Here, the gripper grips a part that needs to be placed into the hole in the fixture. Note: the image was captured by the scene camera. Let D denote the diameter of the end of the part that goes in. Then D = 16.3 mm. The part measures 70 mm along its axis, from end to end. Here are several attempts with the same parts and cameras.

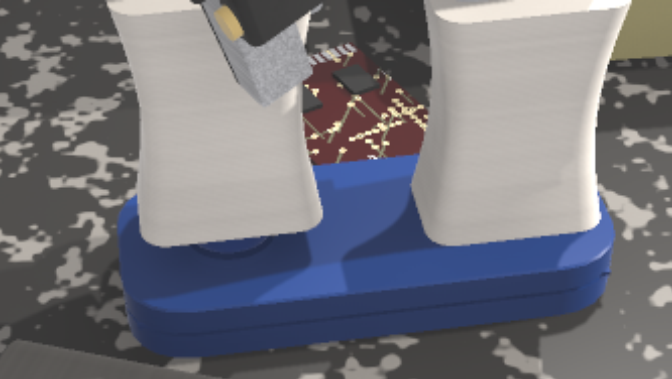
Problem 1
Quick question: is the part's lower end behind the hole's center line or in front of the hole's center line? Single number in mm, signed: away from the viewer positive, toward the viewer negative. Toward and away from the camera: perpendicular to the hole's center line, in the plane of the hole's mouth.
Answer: 0
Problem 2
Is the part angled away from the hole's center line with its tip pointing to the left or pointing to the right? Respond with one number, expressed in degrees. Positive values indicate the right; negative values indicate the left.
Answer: 0
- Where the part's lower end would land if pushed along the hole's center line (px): [231, 231]
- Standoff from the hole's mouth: 1 mm

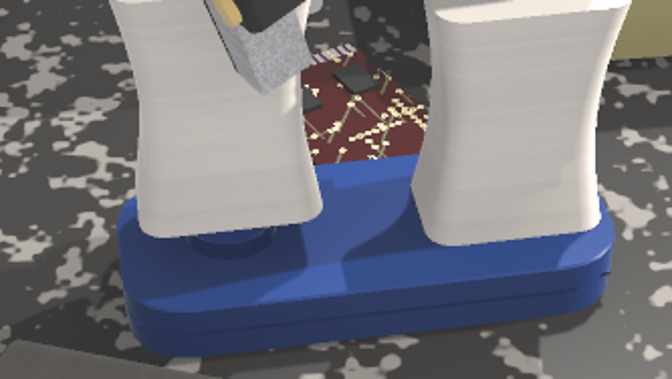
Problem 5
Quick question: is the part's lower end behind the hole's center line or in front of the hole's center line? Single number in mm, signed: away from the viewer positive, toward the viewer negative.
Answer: 0
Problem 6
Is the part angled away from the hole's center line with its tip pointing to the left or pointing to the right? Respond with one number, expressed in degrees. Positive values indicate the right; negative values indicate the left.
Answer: 0
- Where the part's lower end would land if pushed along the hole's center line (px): [230, 231]
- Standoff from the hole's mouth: 3 mm
